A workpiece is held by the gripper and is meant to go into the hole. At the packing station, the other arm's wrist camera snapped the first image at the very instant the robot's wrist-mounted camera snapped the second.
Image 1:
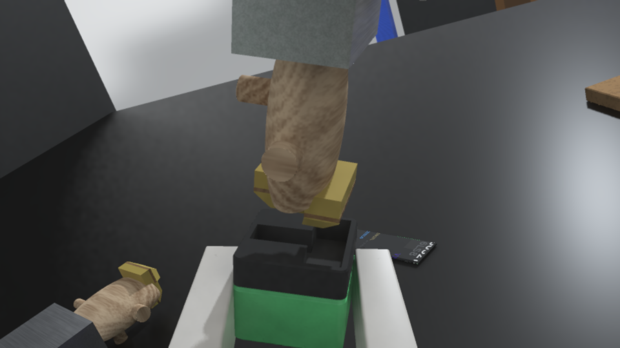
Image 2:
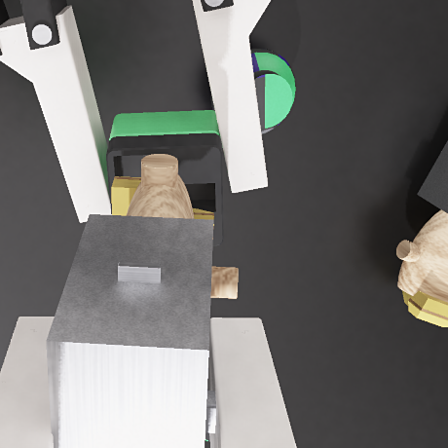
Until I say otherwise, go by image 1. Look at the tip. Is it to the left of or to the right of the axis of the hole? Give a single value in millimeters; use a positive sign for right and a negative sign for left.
0.1
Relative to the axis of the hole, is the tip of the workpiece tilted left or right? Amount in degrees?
2° left
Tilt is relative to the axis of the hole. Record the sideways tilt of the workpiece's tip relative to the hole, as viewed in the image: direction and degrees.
Left, 2°
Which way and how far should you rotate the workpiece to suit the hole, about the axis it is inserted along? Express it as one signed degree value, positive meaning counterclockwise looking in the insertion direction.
+4°
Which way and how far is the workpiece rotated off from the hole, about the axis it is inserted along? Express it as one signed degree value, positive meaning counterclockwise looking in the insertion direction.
-4°
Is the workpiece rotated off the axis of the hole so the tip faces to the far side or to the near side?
Far side
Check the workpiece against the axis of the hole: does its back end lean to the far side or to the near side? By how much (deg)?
2° to the near side
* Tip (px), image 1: (300, 208)
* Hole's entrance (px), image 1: (299, 236)
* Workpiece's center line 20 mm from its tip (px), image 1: (307, 131)
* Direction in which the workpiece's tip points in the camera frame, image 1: [-0.08, 0.91, 0.41]
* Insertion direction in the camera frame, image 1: [-0.04, 0.92, 0.38]
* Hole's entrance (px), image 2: (166, 199)
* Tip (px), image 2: (165, 215)
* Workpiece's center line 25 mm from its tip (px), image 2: (156, 271)
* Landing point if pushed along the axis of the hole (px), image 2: (166, 200)
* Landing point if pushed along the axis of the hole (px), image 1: (299, 236)
